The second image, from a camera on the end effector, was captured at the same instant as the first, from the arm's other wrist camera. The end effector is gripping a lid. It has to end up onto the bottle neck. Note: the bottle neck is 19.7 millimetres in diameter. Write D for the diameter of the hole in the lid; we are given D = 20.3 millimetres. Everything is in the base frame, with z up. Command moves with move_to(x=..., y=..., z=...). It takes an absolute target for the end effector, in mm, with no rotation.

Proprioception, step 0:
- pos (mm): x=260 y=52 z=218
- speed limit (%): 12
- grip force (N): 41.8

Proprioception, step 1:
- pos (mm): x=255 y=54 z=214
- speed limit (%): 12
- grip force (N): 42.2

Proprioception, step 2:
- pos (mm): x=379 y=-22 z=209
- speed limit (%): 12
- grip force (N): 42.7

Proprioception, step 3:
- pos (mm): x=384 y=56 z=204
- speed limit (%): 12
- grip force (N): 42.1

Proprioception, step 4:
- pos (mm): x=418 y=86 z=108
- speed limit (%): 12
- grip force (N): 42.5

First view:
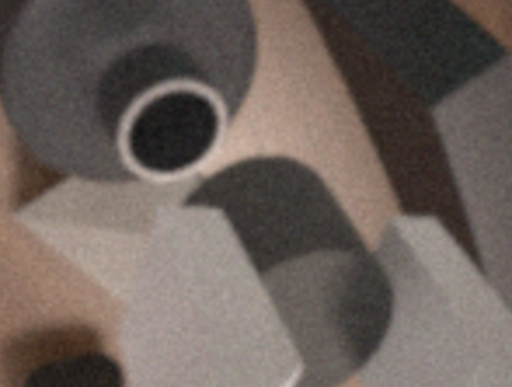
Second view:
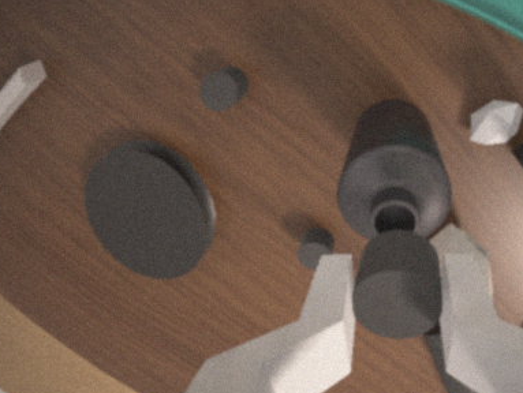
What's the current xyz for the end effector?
x=418 y=86 z=108
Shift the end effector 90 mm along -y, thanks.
move_to(x=418, y=-4, z=108)
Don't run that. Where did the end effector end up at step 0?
x=260 y=52 z=218
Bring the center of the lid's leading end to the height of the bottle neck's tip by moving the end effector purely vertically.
move_to(x=418, y=86, z=80)
